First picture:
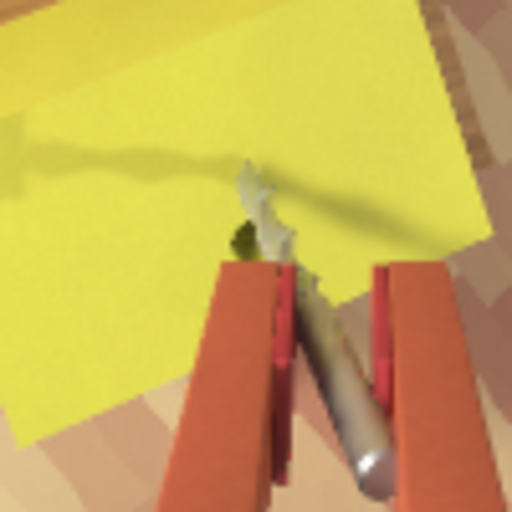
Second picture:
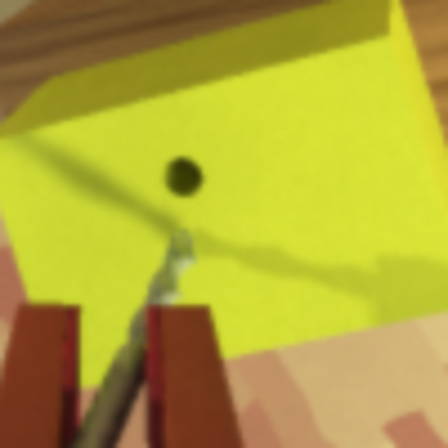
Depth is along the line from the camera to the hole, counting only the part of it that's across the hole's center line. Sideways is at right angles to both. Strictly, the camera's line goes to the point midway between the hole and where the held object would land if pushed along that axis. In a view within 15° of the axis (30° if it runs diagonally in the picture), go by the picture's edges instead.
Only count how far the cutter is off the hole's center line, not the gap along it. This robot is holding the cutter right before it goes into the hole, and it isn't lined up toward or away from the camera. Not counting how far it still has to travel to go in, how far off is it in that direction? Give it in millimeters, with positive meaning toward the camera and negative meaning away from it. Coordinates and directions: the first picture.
+9.0 mm
